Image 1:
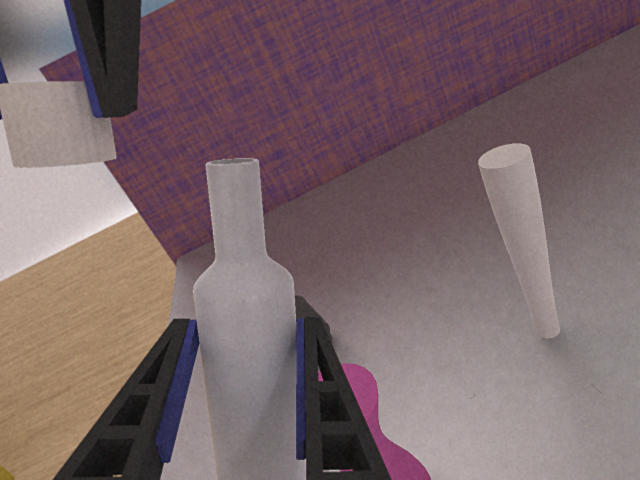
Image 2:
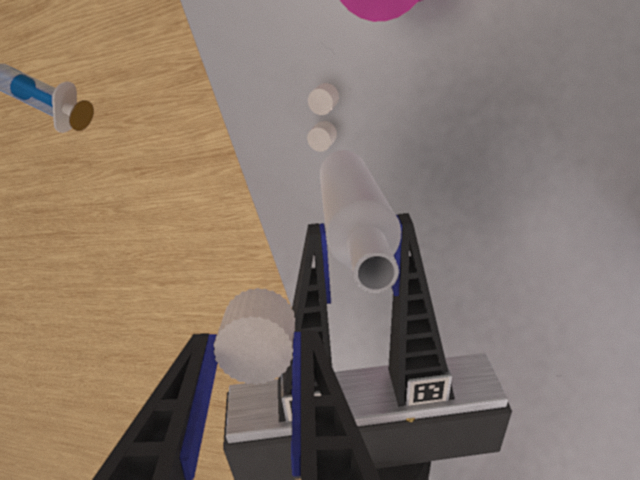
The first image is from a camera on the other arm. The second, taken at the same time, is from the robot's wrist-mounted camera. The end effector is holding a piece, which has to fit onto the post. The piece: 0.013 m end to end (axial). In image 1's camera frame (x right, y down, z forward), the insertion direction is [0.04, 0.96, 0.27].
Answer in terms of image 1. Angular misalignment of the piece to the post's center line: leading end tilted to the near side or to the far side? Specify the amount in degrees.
0 degrees

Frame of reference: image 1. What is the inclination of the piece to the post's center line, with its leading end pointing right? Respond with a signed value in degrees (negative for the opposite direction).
0

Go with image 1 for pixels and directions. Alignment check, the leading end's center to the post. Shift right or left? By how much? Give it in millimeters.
Right, 29.5 mm

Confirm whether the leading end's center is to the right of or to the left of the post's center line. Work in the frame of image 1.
Left
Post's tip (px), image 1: (232, 161)
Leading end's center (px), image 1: (67, 161)
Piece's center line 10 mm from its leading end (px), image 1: (56, 104)
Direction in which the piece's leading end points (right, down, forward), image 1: [0.04, 0.96, 0.27]
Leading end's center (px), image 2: (259, 319)
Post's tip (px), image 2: (376, 272)
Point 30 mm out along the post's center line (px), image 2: (399, 343)
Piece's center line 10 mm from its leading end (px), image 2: (255, 343)
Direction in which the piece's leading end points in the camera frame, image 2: [-0.02, -0.34, 0.94]
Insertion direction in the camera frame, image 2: [-0.02, -0.34, 0.94]
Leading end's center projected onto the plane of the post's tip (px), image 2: (260, 315)
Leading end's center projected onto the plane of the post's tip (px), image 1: (69, 173)
